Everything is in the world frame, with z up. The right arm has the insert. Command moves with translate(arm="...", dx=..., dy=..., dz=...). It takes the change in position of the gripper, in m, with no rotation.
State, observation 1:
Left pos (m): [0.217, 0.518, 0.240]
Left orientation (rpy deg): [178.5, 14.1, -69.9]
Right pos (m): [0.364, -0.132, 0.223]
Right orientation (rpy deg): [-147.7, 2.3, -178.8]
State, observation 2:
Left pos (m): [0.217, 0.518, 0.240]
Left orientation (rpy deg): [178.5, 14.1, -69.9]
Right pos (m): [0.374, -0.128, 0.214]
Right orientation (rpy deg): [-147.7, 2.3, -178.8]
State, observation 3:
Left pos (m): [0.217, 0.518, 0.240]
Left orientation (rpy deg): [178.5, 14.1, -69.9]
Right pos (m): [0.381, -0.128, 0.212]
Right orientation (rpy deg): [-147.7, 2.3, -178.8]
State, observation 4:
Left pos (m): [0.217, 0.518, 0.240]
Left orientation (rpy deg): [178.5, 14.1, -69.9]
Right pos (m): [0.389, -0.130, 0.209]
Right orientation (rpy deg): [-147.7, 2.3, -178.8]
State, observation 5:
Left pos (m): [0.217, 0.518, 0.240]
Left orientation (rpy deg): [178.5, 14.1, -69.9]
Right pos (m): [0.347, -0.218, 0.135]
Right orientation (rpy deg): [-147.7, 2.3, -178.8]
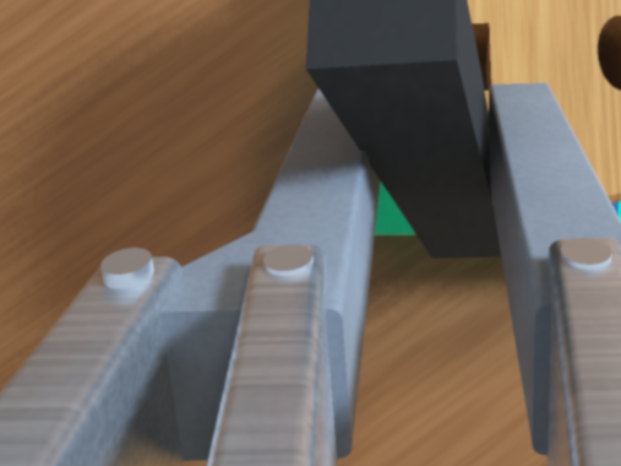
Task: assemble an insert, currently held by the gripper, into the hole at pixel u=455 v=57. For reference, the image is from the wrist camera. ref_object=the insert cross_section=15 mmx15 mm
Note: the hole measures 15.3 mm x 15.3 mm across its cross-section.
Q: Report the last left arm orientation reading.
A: [178.5, 14.1, -69.9]
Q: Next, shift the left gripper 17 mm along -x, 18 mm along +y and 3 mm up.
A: translate(arm="left", dx=-0.017, dy=0.018, dz=0.003)
